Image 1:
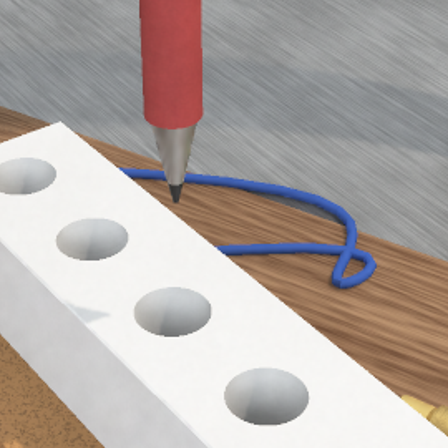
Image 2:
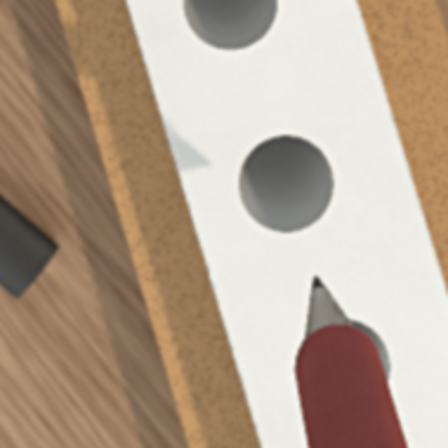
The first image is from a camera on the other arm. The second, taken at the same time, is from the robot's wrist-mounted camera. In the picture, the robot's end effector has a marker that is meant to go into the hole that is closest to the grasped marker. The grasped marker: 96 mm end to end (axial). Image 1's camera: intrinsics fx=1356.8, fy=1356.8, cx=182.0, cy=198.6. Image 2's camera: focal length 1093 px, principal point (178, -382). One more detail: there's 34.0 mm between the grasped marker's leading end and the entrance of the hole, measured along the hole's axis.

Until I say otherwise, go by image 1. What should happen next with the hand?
It's lined up and straight, so slide it straight in.
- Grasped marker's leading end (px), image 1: (175, 201)
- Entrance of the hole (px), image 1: (172, 311)
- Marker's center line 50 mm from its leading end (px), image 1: (170, 14)
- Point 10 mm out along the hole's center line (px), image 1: (171, 280)
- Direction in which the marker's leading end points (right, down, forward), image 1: [0.02, 0.82, 0.56]
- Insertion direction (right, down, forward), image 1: [0.02, 0.82, 0.57]
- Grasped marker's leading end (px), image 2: (316, 279)
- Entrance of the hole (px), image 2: (286, 183)
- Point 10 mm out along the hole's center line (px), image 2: (291, 207)
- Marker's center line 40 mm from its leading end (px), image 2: (355, 439)
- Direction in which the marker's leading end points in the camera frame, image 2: [-0.01, 0.04, 1.00]
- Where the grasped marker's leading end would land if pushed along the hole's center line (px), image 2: (293, 186)
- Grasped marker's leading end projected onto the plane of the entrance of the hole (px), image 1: (179, 311)
